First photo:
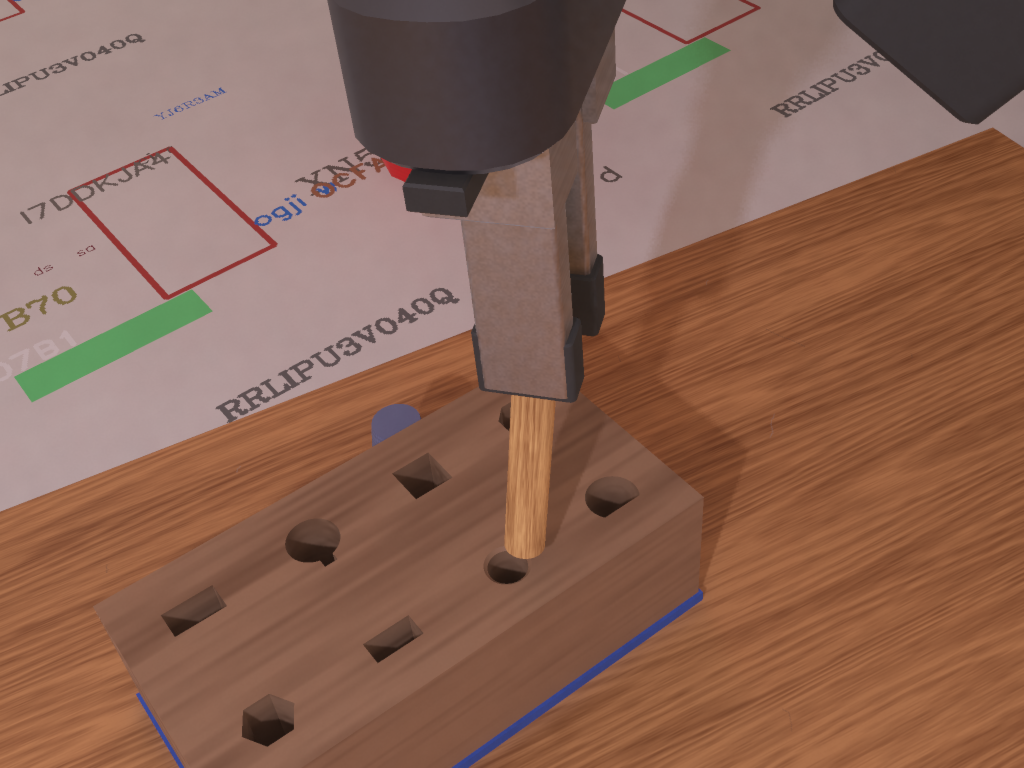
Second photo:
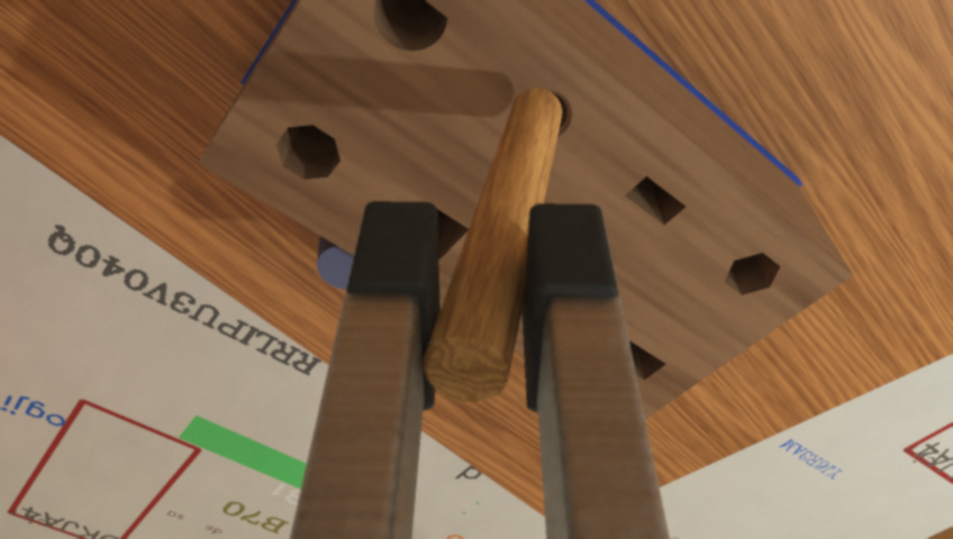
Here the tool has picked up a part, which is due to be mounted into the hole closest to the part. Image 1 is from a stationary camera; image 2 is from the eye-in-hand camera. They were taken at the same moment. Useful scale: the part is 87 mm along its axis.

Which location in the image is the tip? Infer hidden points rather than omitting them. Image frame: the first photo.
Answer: (524, 545)

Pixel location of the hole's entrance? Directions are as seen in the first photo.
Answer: (507, 564)

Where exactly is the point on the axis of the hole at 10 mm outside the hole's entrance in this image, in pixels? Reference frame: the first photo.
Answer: (504, 542)

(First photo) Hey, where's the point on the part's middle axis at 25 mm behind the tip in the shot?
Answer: (528, 477)

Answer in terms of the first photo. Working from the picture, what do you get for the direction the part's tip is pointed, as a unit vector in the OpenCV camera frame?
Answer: [-0.04, 0.80, 0.60]

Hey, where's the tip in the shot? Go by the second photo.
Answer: (536, 110)

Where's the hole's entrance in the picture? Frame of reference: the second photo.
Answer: (543, 115)

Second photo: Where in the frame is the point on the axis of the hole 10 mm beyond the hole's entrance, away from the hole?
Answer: (545, 136)

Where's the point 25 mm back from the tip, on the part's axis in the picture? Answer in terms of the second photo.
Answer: (523, 159)

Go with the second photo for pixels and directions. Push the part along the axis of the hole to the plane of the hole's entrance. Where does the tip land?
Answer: (535, 96)

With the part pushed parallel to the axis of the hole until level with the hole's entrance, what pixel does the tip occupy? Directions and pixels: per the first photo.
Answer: (526, 561)

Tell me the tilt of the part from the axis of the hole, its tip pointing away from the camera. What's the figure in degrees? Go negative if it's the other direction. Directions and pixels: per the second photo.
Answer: 6

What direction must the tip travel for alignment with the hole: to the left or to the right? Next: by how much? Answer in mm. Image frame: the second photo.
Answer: 1.3 mm right

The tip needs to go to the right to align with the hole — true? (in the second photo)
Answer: Yes

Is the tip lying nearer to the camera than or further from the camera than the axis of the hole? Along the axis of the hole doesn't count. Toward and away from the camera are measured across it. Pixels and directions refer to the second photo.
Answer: Nearer

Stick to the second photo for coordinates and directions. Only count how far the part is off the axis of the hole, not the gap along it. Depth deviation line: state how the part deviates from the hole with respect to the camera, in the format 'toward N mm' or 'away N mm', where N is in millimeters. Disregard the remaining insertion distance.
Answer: toward 5.1 mm

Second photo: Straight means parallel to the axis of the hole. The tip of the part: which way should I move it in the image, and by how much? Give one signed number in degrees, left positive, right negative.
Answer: 8°

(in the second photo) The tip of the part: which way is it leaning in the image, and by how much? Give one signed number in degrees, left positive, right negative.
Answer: -8°
